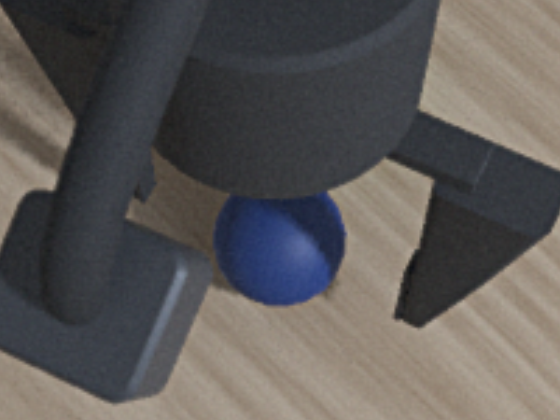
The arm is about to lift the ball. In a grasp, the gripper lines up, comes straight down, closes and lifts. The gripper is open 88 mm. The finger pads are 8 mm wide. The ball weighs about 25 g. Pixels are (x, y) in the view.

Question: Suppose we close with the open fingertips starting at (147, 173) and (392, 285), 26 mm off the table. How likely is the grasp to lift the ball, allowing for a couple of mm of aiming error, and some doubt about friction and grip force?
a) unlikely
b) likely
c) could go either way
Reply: b
